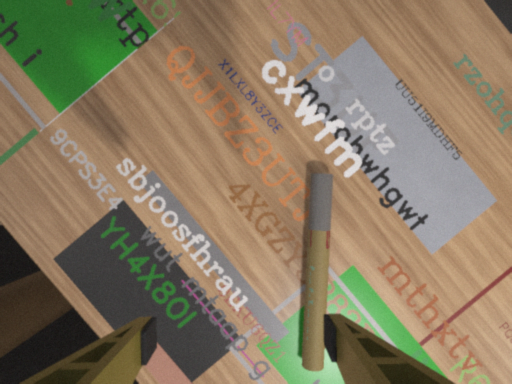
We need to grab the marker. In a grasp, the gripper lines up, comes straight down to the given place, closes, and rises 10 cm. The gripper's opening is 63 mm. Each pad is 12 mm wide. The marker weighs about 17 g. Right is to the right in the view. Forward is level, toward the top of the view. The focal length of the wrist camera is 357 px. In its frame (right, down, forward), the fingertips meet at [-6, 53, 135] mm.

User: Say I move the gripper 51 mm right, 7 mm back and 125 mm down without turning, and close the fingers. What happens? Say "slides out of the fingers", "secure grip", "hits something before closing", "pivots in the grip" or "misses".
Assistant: secure grip

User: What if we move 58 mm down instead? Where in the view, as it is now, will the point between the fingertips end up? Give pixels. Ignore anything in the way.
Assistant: [244, 286]

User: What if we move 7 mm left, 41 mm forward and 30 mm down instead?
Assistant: [226, 216]

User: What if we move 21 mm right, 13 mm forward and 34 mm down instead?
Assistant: [286, 274]
